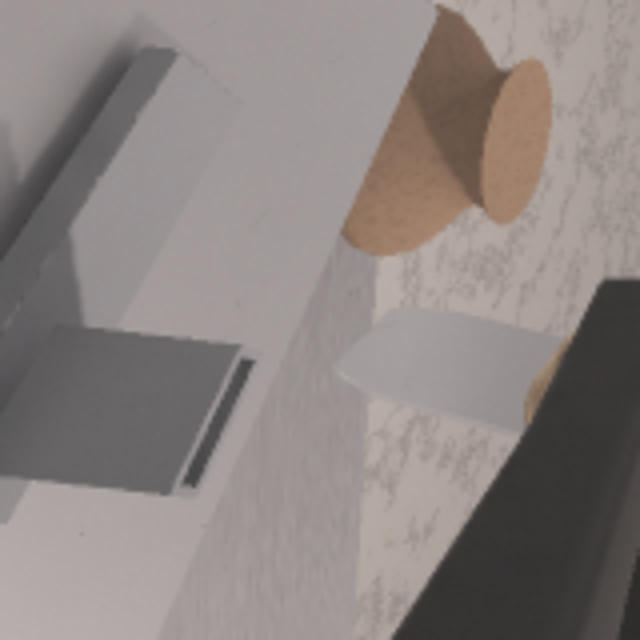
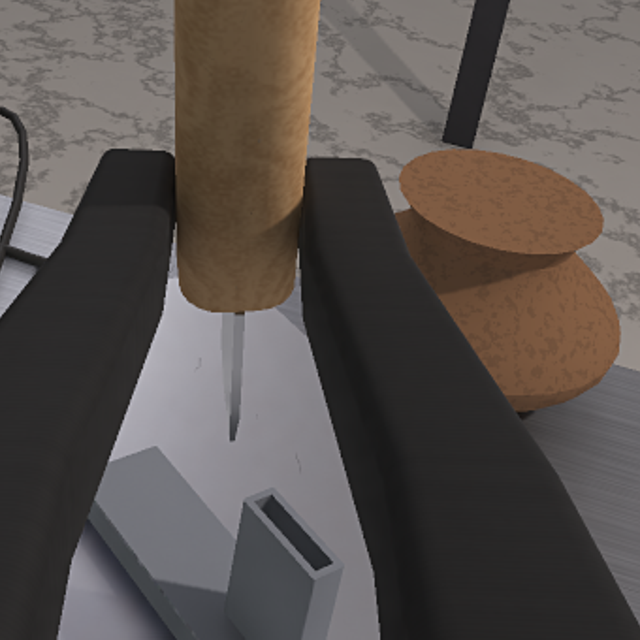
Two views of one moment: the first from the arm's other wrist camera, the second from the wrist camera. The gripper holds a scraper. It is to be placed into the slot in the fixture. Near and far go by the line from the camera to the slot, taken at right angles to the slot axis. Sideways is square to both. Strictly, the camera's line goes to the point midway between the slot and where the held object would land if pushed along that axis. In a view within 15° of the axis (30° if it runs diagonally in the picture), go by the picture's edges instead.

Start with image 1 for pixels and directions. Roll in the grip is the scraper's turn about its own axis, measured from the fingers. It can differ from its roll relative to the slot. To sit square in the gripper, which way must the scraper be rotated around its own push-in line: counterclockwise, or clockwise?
It must be rotated clockwise, by 7.2 degrees.

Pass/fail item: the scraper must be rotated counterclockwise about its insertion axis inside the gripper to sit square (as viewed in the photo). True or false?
False

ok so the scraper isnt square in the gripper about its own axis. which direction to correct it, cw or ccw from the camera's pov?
cw

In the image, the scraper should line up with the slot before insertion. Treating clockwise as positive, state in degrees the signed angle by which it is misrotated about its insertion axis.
+27.8°

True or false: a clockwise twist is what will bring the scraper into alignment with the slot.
False

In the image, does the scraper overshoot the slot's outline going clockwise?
Yes.

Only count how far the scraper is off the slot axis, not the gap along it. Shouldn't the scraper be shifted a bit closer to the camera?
No

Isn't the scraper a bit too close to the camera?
Yes

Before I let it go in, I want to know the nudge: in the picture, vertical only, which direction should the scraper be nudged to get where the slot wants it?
Down

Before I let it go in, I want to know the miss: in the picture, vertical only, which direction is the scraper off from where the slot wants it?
Up

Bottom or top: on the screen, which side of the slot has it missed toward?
top

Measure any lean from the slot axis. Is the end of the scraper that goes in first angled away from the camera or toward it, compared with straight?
away

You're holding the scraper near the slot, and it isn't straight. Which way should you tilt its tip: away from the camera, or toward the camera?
toward

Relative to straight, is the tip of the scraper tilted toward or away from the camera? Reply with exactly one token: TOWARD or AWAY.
AWAY

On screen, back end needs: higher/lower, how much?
Higher, 6.8°
